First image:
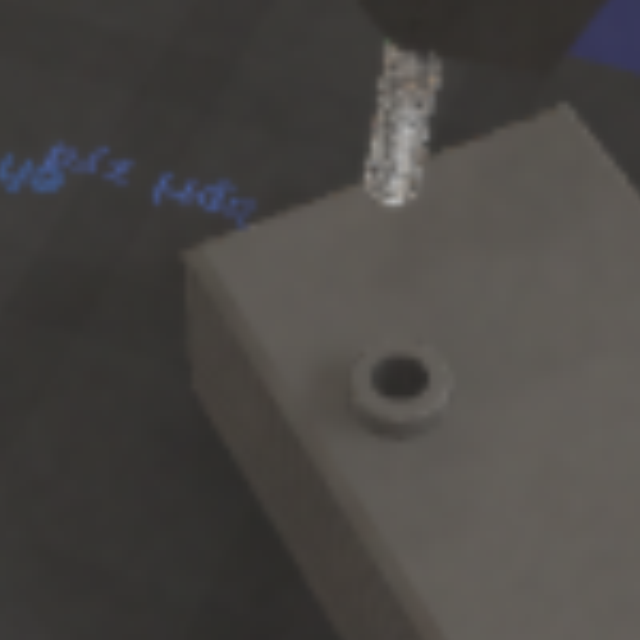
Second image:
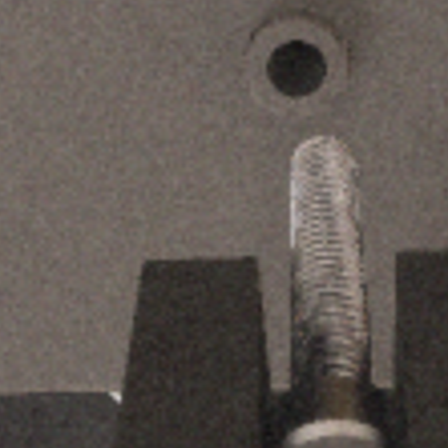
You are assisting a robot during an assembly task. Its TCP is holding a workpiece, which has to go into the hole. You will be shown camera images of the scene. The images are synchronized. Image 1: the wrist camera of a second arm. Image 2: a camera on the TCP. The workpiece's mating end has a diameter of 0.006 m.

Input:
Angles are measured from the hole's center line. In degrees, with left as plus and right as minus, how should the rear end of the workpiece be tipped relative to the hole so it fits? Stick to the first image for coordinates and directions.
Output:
+6°
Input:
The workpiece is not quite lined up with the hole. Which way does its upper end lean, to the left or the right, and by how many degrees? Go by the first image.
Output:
To the right, 6°
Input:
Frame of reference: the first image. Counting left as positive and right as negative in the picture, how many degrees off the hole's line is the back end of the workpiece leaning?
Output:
-6°
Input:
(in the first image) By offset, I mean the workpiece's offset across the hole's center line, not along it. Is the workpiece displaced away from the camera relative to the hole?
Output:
Yes
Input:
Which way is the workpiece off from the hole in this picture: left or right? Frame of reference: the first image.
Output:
left
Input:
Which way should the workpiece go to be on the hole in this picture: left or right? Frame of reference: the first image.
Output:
right
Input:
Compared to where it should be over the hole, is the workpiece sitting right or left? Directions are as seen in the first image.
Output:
left
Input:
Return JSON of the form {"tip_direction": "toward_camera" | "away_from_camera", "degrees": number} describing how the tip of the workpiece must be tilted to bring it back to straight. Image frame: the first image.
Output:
{"tip_direction": "away_from_camera", "degrees": 4}
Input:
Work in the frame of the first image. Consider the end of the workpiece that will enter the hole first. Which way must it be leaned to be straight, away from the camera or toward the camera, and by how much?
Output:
Away from the camera, 4°
